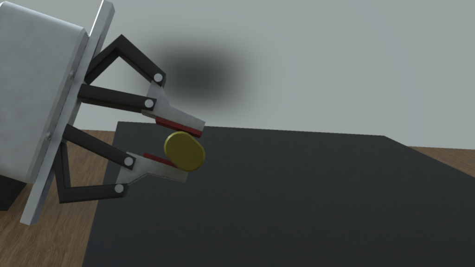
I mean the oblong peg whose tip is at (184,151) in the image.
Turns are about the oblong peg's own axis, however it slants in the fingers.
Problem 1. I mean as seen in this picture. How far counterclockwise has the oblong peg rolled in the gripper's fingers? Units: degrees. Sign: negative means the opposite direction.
-24
